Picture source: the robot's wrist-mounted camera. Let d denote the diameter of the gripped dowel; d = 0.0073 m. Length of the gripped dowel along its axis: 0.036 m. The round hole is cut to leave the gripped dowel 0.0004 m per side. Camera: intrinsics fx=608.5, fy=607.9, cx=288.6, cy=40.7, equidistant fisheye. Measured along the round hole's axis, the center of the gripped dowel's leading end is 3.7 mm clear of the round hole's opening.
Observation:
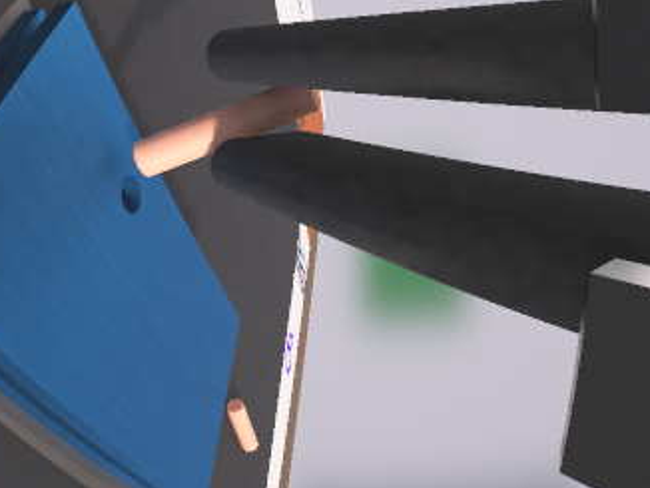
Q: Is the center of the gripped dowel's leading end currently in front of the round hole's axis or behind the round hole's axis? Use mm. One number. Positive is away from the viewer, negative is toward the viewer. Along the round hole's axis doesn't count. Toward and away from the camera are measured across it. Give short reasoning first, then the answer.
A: Leading end at [139, 160], round hole at [131, 194]
Gap along the axis ≈ 3.7 mm
Pushed straight in, it lands at [122, 161]
Its miss has a component of 5.7 px toward the viewer
Scale that way ≈ 2.45 px/mm
Offset = 5.7 / 2.45 = 2.3 mm
Answer: -2.3
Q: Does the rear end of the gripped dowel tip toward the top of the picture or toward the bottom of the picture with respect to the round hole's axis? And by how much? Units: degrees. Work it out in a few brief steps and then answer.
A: Leading end at [139, 160]
30 mm back along its center line: [283, 103]
If it were straight, that would be at [290, 146]
The difference has a component of 45.3 px toward the top of the picture
At about 5.45 px/mm, that's 45.3 / 5.45 = 8.3 mm
Its rear end leans asin(8.3 / 30) = 16° that way, so its leading end points toward the bottom of the picture
Answer: up, 16°
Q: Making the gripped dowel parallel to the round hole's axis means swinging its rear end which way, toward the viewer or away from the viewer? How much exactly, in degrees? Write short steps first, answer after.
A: If it were straight, the gripped dowel would be seen about 62° from end-on
It's seen about 73° from end-on
Its rear end leans 73 - 62 = 11° away from the viewer, so its leading end points toward the viewer
Answer: toward, 11°
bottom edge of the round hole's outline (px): [133, 214]
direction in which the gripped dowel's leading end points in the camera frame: [-0.93, 0.38, -0.01]
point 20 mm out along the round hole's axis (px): [225, 188]
